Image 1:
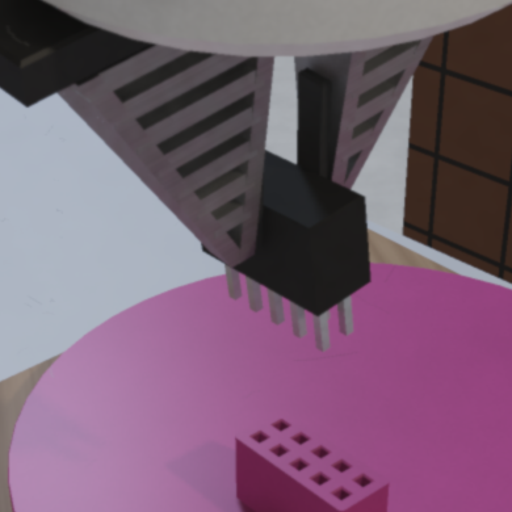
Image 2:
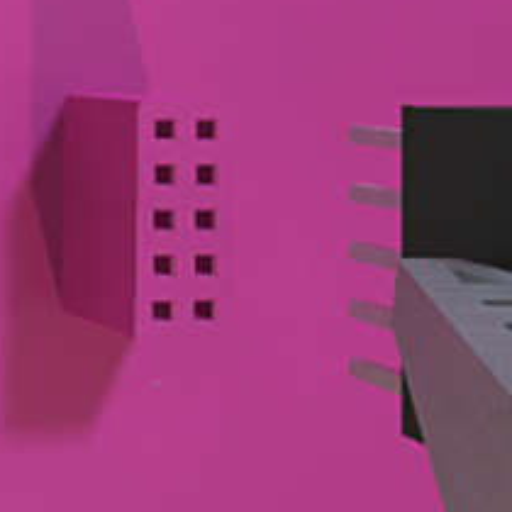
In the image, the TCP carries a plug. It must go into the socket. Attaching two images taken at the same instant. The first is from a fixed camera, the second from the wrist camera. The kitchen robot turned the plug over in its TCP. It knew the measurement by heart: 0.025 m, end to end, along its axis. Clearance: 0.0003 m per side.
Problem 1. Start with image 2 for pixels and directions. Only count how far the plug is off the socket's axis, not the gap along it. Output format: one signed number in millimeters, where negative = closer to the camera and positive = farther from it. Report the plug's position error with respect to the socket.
-4
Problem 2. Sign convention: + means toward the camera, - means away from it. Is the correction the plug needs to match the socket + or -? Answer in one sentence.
The correction is -.
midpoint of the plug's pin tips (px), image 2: (386, 250)
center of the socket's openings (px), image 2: (185, 220)
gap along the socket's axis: 30 mm
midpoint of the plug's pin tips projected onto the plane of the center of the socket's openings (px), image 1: (287, 461)
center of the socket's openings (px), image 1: (310, 458)
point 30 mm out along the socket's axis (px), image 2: (419, 271)
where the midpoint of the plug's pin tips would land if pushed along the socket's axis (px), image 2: (156, 203)
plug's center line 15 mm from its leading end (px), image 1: (280, 236)
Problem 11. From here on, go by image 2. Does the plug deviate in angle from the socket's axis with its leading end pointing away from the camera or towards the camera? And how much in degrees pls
7.7° away
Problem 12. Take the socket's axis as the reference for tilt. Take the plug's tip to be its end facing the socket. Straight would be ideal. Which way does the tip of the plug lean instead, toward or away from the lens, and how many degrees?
Away from the lens, 7.7°
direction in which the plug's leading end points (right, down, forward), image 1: [0.15, 0.77, 0.62]
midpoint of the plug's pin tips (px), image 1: (289, 313)
